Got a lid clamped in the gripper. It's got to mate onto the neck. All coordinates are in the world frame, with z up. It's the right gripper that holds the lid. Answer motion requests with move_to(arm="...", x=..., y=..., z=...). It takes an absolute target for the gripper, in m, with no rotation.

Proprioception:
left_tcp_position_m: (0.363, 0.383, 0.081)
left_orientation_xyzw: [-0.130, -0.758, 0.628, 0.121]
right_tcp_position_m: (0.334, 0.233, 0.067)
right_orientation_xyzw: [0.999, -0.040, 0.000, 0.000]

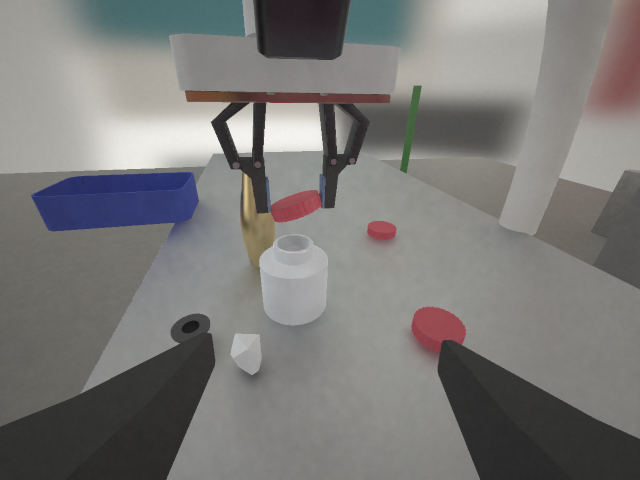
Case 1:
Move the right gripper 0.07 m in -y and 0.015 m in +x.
move_to(arm="right", x=0.349, y=0.163, z=0.067)
